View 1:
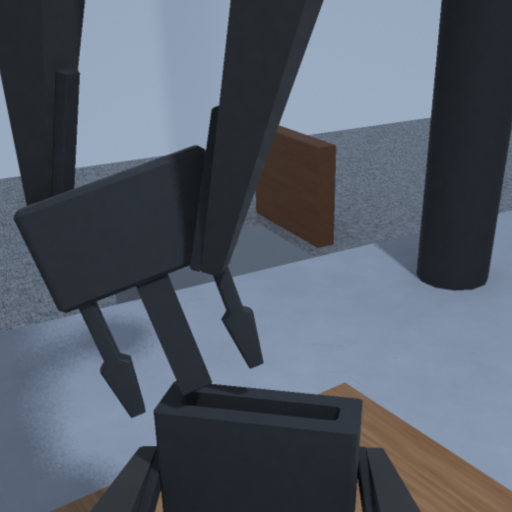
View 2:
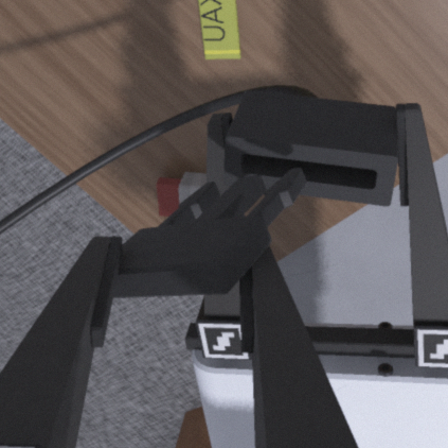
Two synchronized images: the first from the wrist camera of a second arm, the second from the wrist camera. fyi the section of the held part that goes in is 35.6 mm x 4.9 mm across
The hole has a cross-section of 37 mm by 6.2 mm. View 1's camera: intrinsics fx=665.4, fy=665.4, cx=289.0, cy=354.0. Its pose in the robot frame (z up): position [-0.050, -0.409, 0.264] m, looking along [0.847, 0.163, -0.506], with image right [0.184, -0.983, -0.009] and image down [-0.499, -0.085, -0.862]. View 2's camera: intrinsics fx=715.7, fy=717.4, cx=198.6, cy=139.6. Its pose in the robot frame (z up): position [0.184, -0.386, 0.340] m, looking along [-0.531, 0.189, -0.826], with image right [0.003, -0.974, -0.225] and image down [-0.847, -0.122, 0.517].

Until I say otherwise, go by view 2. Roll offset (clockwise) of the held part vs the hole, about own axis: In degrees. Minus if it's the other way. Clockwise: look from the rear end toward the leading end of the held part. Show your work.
Across its leading end, its midline runs from [250, 175] to [257, 191]
Matched to the hole, that would run from [254, 175] to [253, 190]
So it's rolled about 27° anticlockwise
Final answer: -27
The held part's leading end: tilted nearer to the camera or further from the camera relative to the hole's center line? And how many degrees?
Nearer, 4 degrees
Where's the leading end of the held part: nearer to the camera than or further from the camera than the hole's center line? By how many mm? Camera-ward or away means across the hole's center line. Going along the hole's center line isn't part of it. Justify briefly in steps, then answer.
View 2: leading end at [253, 183], hole at [307, 171]
View 1: leading end at [197, 386], hole at [259, 405]
Let g be the gap along the axis, d the offset away from view 2's camera, and s the offset to the right in view 2
s ≈ -13.4 mm
In view 2 it looks 5.8 mm out along the axis: 0.5 g + 0.86 d + 0.06 s = 5.8
In view 1 it looks 4.5 mm out along the axis: 0.86 g - 0.48 d - 0.18 s = 4.5
Solving: g = 5.1 mm, d = 4.7 mm
Final answer: Further, 4.7 mm
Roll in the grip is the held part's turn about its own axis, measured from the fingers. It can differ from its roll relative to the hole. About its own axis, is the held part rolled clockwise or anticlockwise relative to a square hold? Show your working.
Across its leading end, its midline runs from [250, 175] to [257, 191]
Square in the fingers, that would run from [254, 175] to [253, 190]
So it's rolled about 27° anticlockwise
Final answer: Anticlockwise
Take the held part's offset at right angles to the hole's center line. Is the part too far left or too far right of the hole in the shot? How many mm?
Left, 13.4 mm
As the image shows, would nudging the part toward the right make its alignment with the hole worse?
No
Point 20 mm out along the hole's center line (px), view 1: [258, 326]
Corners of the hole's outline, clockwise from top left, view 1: [187, 391], [340, 407], [337, 421], [178, 404]
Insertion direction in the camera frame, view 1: [-0.01, 0.90, 0.45]
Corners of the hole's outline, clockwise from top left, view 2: [241, 153], [378, 170], [375, 190], [240, 172]
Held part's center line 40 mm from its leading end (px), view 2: [174, 262]
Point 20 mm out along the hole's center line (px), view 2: [300, 211]
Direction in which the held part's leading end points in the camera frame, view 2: [0.52, -0.41, 0.75]
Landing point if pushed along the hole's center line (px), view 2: [256, 174]
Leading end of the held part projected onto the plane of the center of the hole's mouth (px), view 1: [198, 405]
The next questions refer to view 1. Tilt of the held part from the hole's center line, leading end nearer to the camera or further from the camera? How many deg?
Nearer, 4 degrees
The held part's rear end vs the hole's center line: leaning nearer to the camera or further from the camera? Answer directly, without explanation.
Further
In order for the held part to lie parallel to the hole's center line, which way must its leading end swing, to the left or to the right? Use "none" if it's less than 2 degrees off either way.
Left
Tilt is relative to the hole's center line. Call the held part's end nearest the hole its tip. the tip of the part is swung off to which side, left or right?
right
